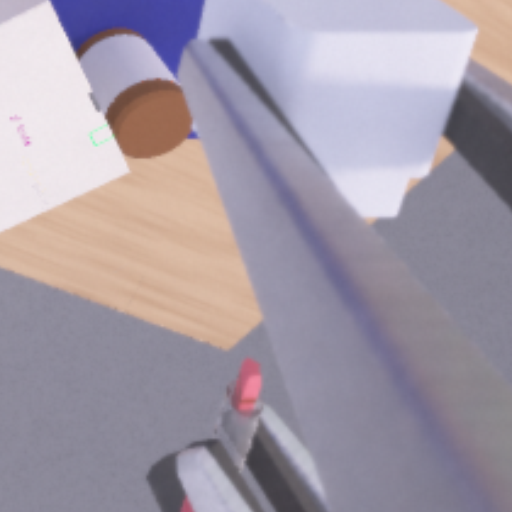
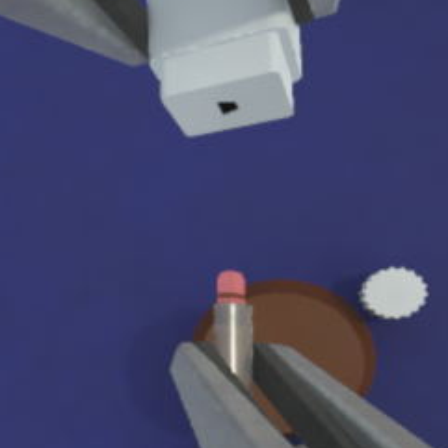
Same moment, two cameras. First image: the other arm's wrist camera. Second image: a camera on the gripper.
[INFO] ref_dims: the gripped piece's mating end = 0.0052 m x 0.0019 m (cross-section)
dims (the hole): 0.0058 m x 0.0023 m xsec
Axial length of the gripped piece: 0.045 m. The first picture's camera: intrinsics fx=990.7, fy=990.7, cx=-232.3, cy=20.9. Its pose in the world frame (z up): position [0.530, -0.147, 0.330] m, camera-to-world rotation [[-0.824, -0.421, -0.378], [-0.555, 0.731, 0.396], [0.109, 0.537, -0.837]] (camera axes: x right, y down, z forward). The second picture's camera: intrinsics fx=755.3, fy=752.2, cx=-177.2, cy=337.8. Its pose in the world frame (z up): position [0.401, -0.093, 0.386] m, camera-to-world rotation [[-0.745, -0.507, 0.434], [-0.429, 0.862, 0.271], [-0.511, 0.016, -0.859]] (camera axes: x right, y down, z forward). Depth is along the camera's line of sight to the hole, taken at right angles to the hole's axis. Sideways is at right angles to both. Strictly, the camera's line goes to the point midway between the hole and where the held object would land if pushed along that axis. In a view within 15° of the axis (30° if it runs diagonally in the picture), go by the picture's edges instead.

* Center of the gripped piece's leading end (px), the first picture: (254, 368)
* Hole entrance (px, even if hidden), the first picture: (287, 166)
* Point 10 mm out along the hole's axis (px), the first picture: (269, 232)
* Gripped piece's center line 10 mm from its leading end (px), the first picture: (236, 423)
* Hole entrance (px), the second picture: (228, 107)
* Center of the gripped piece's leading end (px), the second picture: (232, 272)
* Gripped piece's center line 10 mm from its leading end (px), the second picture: (233, 336)
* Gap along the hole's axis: 28.5 mm
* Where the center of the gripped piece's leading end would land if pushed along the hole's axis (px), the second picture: (223, 97)
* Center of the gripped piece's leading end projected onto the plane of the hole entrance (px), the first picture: (305, 188)

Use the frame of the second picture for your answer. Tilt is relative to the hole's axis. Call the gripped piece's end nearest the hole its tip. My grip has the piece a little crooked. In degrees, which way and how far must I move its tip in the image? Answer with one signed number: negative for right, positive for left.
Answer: 2°

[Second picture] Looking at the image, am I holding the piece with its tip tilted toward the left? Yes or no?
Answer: No

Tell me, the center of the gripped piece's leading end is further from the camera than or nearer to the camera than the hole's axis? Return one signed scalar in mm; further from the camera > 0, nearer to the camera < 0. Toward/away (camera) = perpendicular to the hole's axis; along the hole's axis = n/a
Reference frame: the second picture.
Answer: -4.5

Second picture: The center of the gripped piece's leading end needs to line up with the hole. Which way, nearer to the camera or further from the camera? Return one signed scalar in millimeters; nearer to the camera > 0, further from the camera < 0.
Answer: -4.5

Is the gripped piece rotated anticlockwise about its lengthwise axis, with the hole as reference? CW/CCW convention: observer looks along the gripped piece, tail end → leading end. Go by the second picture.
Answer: Yes

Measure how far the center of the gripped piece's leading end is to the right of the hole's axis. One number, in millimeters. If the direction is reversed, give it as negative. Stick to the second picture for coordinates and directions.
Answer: -0.6
